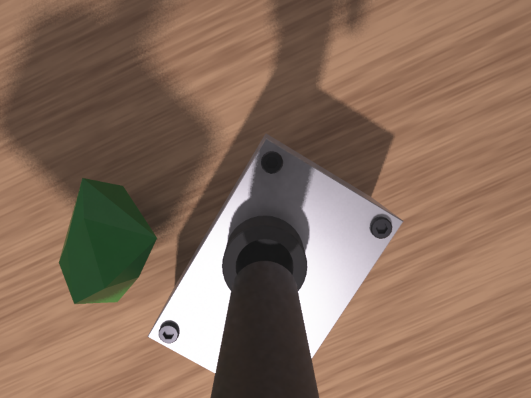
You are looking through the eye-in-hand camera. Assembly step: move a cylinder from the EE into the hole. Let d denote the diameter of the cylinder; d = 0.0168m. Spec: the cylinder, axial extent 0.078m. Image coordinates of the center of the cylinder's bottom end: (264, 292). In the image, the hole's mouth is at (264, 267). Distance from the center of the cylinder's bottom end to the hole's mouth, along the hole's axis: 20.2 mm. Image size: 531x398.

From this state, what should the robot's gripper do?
It's lined up and straight, so slide it straight in.
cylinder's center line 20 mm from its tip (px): (264, 328)
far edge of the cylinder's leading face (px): (264, 324)
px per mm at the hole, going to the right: 3.4
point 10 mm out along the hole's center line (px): (264, 278)
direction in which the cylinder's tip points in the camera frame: [0.00, -0.17, 0.99]
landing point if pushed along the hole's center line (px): (264, 267)
